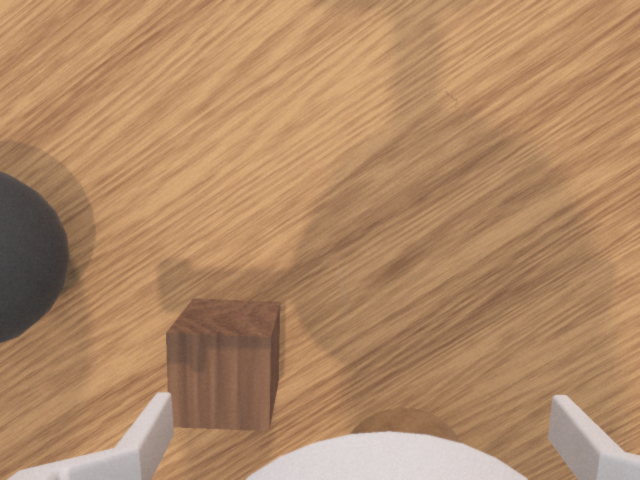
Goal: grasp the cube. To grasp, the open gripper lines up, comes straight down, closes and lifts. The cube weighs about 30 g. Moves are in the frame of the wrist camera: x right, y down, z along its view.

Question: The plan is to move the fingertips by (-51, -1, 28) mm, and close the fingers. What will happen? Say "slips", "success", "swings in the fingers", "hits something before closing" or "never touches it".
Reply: never touches it
